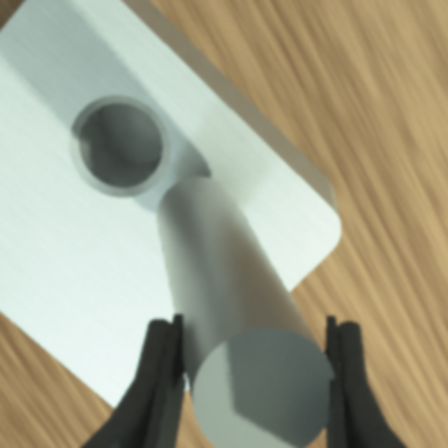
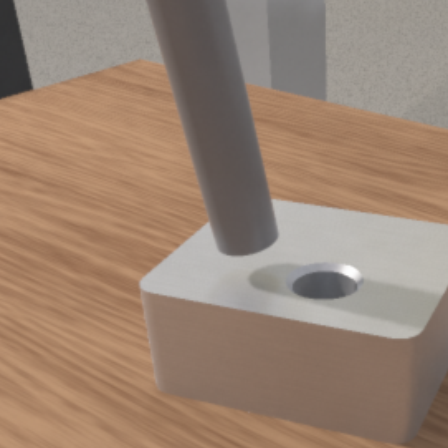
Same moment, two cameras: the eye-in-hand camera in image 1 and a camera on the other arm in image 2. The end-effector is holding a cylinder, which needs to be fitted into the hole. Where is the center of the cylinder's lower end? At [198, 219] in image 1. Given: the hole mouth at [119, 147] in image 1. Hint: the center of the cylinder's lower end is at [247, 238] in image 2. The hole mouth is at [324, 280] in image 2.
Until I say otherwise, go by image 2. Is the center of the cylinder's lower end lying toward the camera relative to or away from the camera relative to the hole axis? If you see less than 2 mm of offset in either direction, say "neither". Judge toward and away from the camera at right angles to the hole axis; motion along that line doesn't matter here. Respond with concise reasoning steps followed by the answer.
Image 2: tip at [247, 238], hole at [324, 280]
Image 1: tip at [198, 219], hole at [119, 147]
Let g be the gap along the axis, d the offset away from image 2's camera, and s the offset to the right in image 2
s ≈ -22.9 mm
In image 2 it looks 12.8 mm out along the axis: 0.88 g + 0.47 d + 0.02 s = 12.8
In image 1 it looks 0.2 mm out along the axis: 0.24 g + 0.89 d + 0.38 s = 0.2
Solving: g = 11.4 mm, d = 6.9 mm
Answer: away

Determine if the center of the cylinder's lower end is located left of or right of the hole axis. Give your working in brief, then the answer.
Tip at [247, 238], hole at [324, 280]
Gap along the axis ≈ 11.4 mm
Pushed straight in, it lands at [250, 272]
Its miss has a component of 74.0 px left
Scale that way ≈ 3.23 px/mm
Offset = 74.0 / 3.23 = 22.9 mm
Answer: left

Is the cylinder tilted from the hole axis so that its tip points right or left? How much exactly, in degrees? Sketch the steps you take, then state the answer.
Tip at [247, 238]
50 mm back along its center line: [205, 73]
If it were straight, that would be at [233, 65]
The difference has a component of 28.3 px left
At about 3.77 px/mm, that's 28.3 / 3.77 = 7.5 mm
Its rear end leans asin(7.5 / 50) = 9° that way, so its tip points right
Answer: 9° right

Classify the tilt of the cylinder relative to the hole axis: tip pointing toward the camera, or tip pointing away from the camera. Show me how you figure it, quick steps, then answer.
If it were straight, the cylinder would be seen about 65° from end-on
It's seen about 62° from end-on
Its rear end leans 65 - 62 = 3° toward the camera, so its tip points away from the camera
Answer: away
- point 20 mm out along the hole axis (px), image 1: [105, 164]
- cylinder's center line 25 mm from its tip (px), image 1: [208, 246]
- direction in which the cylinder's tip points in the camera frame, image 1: [-0.14, -0.37, 0.92]
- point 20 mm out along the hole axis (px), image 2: [323, 219]
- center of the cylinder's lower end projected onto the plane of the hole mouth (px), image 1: [202, 207]
